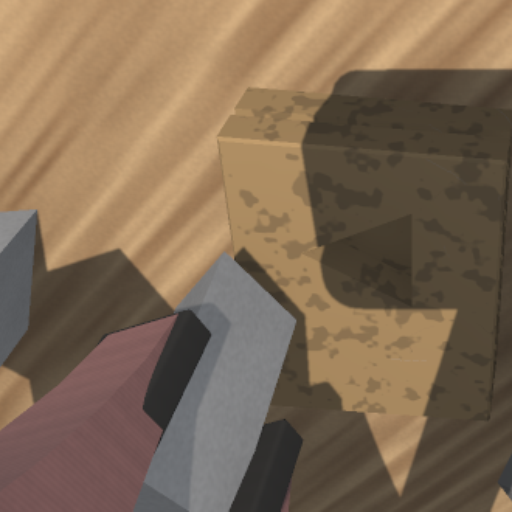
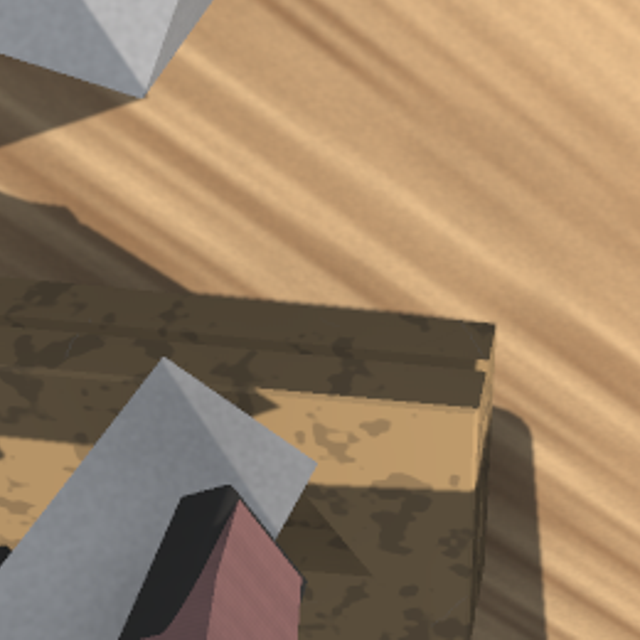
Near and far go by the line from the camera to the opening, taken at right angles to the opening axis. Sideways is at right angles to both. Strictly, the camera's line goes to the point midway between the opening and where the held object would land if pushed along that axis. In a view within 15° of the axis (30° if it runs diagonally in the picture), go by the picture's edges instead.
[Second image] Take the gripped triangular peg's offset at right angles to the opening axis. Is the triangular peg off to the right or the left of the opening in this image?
The left

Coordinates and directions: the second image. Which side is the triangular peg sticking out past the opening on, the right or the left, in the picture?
left

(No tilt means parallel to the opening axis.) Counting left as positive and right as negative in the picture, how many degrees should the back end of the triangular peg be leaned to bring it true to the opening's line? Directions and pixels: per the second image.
-9°

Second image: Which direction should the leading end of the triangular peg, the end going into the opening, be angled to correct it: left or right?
left

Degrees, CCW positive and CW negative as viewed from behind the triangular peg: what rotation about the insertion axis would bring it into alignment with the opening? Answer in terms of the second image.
-27°

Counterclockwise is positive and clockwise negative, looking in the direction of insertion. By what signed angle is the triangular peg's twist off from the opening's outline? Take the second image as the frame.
+27°

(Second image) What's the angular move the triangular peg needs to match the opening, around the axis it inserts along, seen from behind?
27 degrees clockwise

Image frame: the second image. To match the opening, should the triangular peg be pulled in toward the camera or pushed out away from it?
Pushed out

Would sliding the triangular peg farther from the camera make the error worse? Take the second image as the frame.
No
